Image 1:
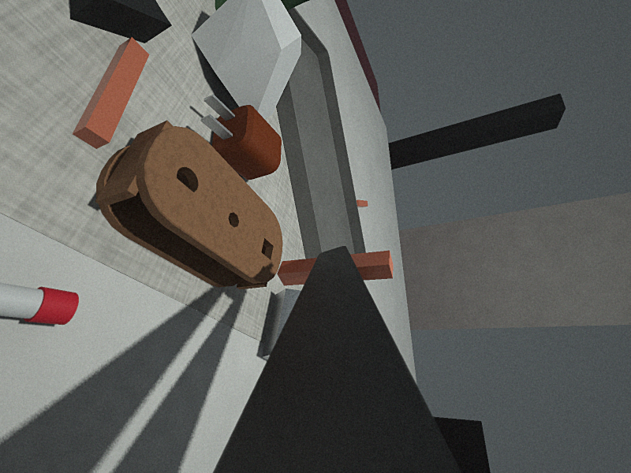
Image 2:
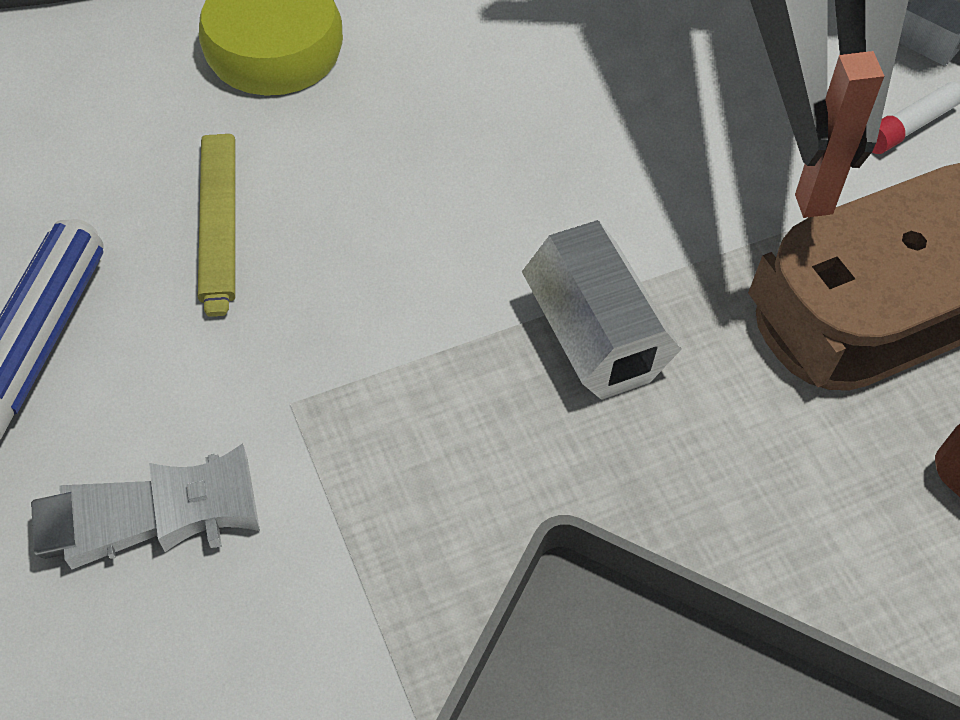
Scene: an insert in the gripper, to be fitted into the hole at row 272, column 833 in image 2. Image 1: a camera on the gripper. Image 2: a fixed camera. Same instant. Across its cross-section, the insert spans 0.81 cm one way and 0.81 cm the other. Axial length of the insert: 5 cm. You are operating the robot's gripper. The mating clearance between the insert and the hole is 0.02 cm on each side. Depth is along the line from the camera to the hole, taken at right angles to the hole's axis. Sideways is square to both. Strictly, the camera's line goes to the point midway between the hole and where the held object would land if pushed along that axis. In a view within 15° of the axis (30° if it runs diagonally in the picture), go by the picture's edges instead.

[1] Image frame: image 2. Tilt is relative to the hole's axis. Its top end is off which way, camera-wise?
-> Toward the camera.

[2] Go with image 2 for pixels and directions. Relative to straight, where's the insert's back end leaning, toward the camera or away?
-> It's leaning toward the camera.

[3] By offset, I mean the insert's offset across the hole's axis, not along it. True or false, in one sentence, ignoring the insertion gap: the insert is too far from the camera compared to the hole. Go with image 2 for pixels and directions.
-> True, it is too far from the camera.

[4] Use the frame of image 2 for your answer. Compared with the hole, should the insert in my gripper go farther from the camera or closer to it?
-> It should go closer to the camera.

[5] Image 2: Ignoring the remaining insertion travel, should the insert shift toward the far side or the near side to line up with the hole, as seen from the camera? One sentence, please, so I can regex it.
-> It should shift toward the near side.

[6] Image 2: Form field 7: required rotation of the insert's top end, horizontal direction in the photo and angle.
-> Right, 3°

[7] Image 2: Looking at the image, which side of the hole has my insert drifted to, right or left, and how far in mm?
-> Left, 12.0 mm

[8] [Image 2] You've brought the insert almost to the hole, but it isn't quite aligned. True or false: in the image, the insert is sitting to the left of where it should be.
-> True

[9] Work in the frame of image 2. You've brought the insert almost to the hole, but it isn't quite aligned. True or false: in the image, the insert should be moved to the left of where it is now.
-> False

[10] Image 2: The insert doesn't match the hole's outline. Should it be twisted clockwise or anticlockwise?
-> anticlockwise

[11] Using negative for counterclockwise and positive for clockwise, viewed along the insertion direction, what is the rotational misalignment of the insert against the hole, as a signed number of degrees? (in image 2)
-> +18°

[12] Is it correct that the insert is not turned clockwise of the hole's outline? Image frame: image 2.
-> No

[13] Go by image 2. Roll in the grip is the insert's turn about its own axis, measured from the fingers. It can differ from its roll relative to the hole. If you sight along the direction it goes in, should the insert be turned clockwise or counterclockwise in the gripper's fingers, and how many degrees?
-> Clockwise, 10 degrees

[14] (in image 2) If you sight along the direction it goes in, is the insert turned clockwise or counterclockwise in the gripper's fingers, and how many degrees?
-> Counterclockwise, 10 degrees

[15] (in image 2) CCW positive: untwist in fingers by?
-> -10°
